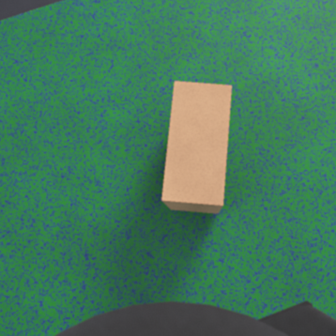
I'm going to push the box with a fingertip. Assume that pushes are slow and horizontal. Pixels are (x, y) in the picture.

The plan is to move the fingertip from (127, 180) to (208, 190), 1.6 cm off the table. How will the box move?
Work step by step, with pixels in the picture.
In the picture, it goes mostly right.
The center of mass is at (198, 153). Projected to the push's height, it's at (198, 158).
The push's line passes below the center of mass.
Pushing right, below the center of mass, turns it counterclockwise.
Answer: It slides, and turns counterclockwise by about 45° (seen from above).
